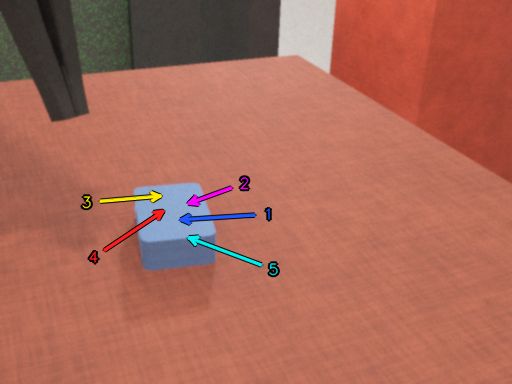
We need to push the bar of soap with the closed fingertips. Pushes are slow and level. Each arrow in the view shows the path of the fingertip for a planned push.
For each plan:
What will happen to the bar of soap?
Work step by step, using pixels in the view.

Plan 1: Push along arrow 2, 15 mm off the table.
Center of mass: [173, 223]
Path: [230, 188] to [189, 203]
Looking along the push, its line passes 16 mm right of the center of mass.
Pushing on the right turns it counterclockwise.
Answer: It slides, and turns counterclockwise by about 15° (seen from above).
